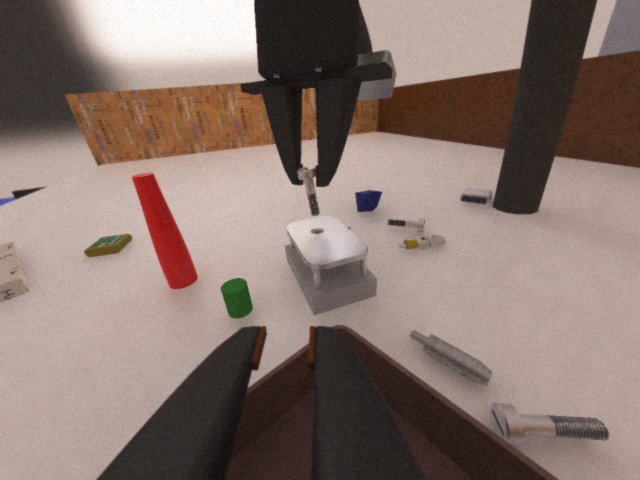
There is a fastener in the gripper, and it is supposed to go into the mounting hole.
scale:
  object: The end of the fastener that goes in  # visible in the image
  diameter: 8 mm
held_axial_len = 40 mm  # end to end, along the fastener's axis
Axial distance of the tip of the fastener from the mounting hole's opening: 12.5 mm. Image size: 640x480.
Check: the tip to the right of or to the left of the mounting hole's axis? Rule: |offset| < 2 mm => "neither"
neither

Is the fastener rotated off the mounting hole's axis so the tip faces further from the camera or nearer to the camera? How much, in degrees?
further, 2°

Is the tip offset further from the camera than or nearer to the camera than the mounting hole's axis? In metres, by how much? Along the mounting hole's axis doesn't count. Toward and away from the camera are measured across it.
further, 0.0075 m

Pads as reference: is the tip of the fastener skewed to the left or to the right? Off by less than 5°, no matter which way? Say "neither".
neither

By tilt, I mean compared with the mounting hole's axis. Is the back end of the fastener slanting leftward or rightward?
It slants leftward.

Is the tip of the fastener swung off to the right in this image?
Yes.

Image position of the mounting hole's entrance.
(317, 230)

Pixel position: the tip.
(315, 214)

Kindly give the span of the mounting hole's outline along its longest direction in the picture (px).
11 px

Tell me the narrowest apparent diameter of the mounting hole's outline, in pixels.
5 px

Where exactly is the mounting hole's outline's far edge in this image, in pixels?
(317, 228)

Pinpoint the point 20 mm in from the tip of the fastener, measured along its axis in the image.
(311, 192)

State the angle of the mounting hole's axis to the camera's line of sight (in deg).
65°

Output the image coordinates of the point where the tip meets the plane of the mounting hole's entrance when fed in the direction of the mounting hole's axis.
(316, 227)
